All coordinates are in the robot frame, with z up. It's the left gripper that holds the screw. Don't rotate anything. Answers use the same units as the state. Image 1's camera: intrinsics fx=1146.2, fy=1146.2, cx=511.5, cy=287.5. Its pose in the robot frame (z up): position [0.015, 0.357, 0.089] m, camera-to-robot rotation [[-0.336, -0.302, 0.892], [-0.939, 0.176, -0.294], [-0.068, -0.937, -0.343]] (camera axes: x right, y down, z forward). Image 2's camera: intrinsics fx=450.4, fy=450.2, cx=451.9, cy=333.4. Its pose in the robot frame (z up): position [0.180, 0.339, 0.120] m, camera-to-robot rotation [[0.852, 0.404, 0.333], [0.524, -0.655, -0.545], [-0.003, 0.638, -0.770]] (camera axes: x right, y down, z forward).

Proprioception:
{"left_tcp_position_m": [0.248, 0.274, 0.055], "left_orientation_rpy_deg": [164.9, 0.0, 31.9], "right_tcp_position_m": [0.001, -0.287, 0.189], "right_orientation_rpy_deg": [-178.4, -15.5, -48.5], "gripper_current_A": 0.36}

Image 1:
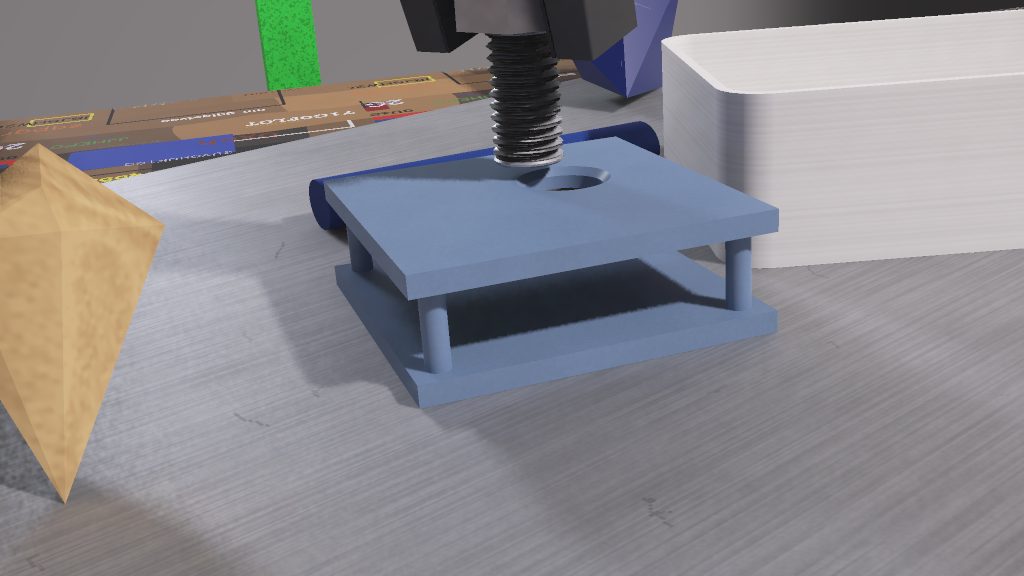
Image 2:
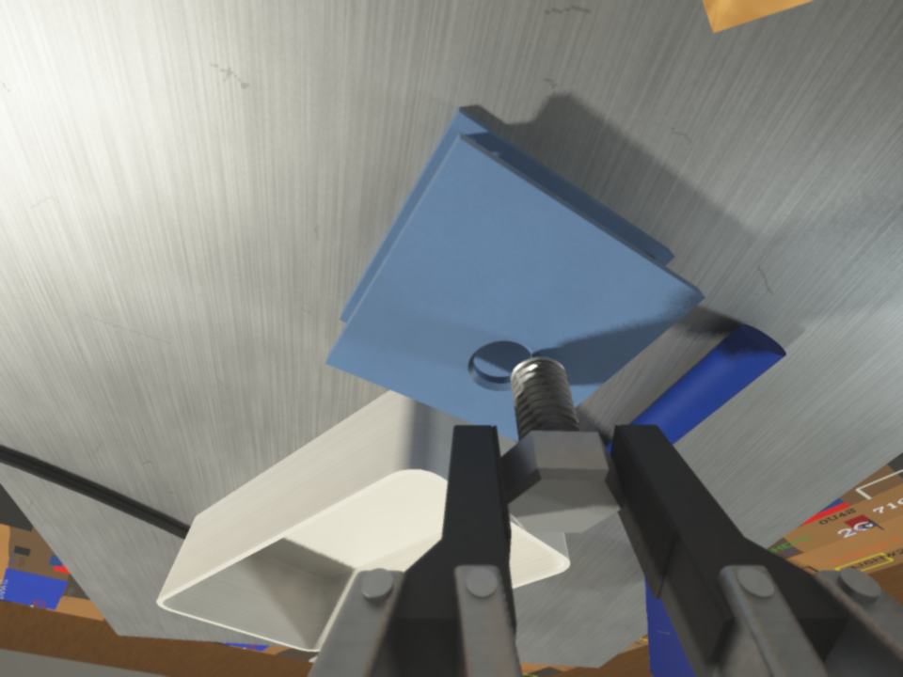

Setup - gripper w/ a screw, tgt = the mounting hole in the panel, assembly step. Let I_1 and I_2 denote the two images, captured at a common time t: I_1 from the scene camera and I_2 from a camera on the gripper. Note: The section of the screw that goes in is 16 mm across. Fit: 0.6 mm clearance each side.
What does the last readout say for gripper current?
0.36 A
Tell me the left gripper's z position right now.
0.055
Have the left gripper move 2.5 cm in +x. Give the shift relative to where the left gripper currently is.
[0.025, 0.000, 0.000]
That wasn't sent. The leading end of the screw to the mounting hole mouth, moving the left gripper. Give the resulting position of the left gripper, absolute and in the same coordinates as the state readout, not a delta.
[0.240, 0.269, 0.052]
